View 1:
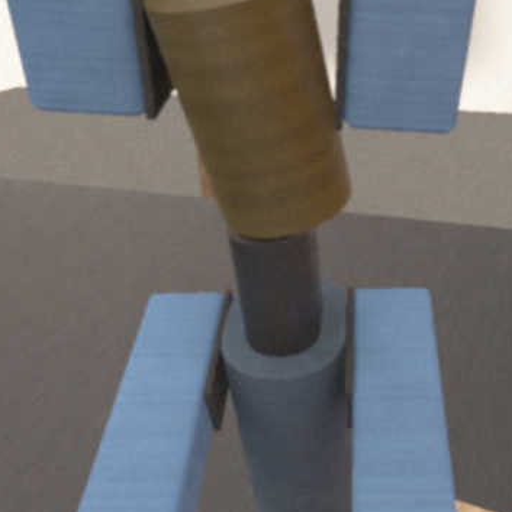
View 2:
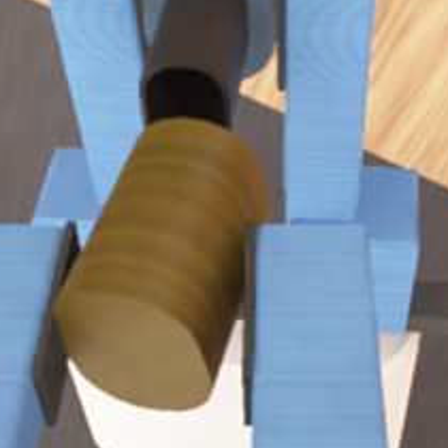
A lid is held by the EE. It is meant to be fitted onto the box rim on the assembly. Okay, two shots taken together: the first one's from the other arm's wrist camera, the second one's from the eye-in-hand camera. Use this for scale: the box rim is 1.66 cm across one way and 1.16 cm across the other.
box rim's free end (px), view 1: (271, 210)
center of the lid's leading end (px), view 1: (285, 188)
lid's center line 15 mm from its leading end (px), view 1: (254, 79)
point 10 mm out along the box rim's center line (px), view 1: (263, 147)
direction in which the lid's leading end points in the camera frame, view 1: [0.17, 0.79, 0.59]
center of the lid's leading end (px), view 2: (203, 181)
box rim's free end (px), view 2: (185, 112)
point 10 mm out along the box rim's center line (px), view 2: (172, 166)
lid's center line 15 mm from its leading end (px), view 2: (166, 272)
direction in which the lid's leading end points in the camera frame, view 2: [0.23, -0.69, 0.69]
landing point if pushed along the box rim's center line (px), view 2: (211, 144)
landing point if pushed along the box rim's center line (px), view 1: (290, 232)
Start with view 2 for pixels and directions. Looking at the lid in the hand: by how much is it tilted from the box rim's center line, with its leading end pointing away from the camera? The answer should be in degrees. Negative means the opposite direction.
-4
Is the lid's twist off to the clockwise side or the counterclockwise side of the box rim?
counterclockwise
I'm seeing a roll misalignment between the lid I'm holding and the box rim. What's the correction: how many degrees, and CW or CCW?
10° CW
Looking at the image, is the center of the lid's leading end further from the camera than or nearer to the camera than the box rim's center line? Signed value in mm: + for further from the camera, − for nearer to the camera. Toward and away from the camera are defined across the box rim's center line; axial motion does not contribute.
4
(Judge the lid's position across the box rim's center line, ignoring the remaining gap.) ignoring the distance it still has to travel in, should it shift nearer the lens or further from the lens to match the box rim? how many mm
nearer the lens, 4 mm
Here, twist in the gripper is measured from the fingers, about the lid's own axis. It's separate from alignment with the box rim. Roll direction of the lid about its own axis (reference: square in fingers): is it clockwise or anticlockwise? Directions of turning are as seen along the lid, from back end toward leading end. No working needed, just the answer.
anticlockwise
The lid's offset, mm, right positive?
4 mm
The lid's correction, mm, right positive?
-4 mm
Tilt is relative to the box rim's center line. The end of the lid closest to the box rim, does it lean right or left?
It leans right.
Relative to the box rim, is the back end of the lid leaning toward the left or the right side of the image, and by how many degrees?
Toward the left side, 7 degrees
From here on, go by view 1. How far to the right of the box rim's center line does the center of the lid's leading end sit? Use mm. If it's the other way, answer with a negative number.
2
